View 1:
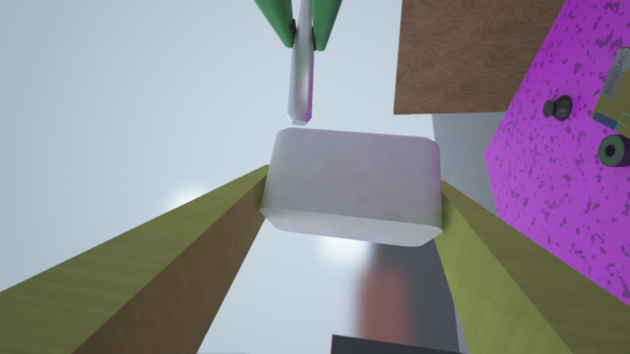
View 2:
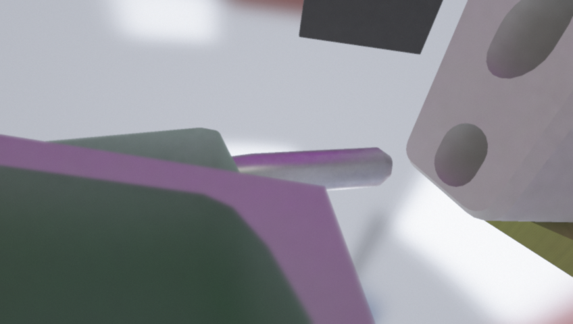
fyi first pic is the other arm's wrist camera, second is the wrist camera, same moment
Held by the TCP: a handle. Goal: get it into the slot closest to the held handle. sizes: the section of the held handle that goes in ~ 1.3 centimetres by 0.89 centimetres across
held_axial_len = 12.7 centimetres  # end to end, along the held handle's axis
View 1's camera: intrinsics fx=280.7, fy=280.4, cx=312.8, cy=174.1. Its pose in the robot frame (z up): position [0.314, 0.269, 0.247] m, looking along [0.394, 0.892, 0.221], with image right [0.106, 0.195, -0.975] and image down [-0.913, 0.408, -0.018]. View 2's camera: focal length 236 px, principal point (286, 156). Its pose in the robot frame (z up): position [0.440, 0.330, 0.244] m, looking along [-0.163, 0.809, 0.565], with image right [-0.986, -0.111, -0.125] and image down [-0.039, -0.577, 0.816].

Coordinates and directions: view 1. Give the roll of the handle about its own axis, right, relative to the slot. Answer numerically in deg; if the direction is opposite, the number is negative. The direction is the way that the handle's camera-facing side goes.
+14

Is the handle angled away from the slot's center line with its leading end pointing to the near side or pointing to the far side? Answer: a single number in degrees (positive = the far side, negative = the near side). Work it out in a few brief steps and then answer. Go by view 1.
Leading end at (299, 122)
50 mm back along its center line: (303, 47)
If it were straight, that would be at (312, 51)
The difference has a component of 2.8 px to the near side
At about 1.35 px/mm, that's 2.8 / 1.35 = 2.1 mm
Its back end leans asin(2.1 / 50) = 2° that way, so its leading end points to the far side
=> +2

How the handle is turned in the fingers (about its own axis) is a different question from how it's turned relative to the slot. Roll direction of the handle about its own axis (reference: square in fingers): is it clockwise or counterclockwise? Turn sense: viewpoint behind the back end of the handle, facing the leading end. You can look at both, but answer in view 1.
counterclockwise

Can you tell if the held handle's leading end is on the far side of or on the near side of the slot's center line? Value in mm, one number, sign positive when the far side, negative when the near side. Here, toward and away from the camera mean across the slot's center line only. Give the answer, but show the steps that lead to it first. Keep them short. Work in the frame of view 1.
View 1: leading end at (299, 122), slot at (310, 146)
View 2: leading end at (387, 166), slot at (457, 155)
Let g be the gap along the axis, d the offset away from view 1's camera, and s the offset to the right in view 1
s ≈ -7.3 mm
In view 1 it looks 10.8 mm out along the axis: 0.88 g - 0.48 d - 0.01 s = 10.8
In view 2 it looks 18.3 mm out along the axis: 0.69 g + 0.71 d - 0.16 s = 18.3
Solving: g = 16.6 mm, d = 8.0 mm
=> +8.0

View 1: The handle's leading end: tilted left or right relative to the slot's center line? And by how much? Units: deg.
right, 6°

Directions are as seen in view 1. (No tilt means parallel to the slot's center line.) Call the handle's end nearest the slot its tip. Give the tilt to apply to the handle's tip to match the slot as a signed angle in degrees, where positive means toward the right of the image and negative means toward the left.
-6°

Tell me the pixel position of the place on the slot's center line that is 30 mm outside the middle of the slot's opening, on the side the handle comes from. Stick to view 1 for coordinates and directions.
(318, 95)

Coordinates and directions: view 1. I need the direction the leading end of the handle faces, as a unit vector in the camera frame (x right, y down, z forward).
[-0.03, 0.94, -0.34]

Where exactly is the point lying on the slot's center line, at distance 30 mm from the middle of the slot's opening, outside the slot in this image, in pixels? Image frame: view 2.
(365, 148)

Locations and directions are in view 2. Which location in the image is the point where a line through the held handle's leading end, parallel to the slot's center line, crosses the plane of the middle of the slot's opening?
(431, 169)

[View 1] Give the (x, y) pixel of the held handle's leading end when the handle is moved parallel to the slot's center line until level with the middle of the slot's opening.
(293, 150)

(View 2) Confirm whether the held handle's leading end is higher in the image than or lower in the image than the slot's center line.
lower

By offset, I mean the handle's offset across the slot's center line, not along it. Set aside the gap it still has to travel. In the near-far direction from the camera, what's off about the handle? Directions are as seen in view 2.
It's too far from the camera.

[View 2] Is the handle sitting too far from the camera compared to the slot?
Yes
